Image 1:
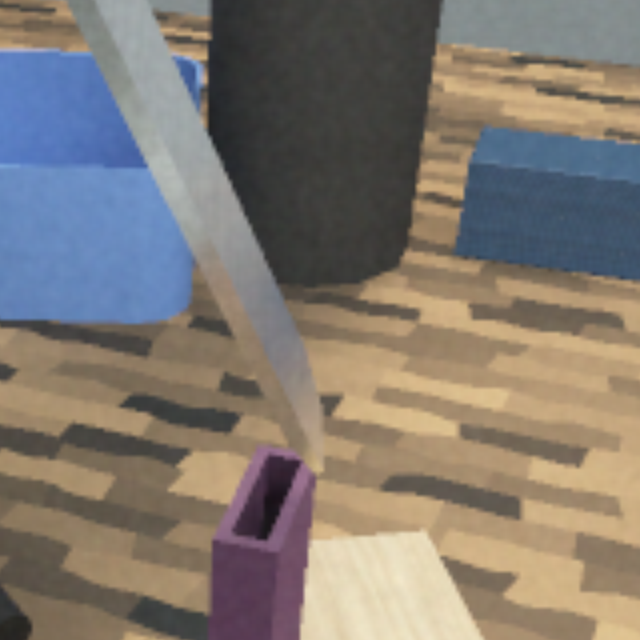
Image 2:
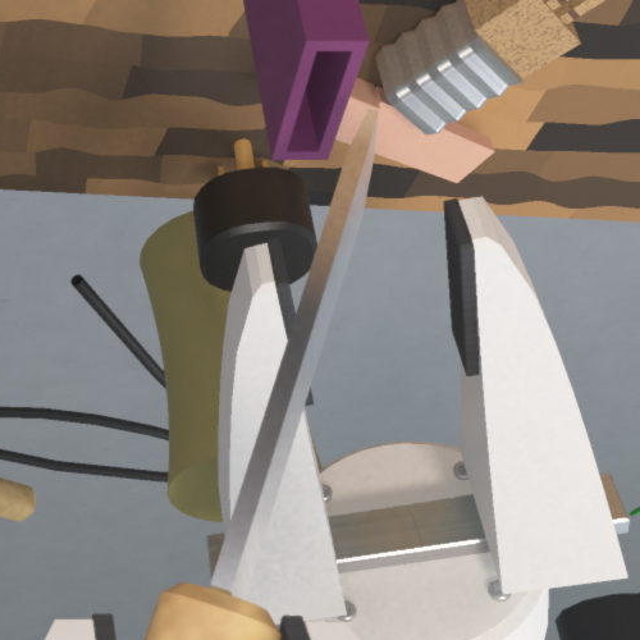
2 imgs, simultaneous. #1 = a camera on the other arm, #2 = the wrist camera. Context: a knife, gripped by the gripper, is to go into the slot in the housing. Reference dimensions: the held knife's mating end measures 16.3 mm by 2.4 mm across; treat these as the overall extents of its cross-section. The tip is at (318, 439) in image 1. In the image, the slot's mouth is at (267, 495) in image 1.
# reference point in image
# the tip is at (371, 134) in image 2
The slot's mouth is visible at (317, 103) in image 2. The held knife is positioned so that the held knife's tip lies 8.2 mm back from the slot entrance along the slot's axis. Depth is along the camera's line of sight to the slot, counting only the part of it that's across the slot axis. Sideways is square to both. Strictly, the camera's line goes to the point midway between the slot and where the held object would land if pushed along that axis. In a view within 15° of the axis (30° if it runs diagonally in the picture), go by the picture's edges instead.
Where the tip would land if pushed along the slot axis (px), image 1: (313, 493)
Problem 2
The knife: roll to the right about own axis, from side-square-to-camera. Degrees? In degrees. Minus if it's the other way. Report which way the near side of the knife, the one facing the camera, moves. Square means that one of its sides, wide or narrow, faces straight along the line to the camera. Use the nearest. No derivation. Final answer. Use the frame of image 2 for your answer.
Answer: -7
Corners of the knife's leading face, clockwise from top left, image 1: (312, 409), (321, 406), (324, 471), (315, 474)
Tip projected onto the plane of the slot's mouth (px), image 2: (360, 91)
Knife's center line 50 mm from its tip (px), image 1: (154, 95)
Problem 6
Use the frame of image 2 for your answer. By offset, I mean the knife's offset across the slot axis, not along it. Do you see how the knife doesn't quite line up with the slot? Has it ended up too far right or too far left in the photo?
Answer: It's ended up too far right.
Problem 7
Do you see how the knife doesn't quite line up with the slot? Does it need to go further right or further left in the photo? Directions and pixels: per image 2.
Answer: It needs to go further left.
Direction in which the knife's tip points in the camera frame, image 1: [0.42, 0.62, 0.66]
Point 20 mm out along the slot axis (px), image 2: (341, 212)
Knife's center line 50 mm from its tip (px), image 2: (263, 479)
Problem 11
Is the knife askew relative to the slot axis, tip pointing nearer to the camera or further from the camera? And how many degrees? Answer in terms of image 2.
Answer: Nearer, 7°
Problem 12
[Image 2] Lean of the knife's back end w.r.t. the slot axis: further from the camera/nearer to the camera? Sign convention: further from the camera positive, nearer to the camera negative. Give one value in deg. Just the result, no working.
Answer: 7
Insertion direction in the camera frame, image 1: [0.01, 0.78, 0.62]
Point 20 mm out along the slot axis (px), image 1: (278, 357)
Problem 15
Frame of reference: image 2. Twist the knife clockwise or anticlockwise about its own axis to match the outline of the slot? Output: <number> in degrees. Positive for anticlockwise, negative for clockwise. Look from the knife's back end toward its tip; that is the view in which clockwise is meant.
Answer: -13
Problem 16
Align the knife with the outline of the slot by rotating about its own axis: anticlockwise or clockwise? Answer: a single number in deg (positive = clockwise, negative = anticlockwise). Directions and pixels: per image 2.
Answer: 13
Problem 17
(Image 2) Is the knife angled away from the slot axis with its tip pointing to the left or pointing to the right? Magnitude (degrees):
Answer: Right, 25°
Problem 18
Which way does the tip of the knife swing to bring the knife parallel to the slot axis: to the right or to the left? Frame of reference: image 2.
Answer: Left
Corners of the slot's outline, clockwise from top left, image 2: (316, 51), (352, 51), (318, 151), (286, 151)
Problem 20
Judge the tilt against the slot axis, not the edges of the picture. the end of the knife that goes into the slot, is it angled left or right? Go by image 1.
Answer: right
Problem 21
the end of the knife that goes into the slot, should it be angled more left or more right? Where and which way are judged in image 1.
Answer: left
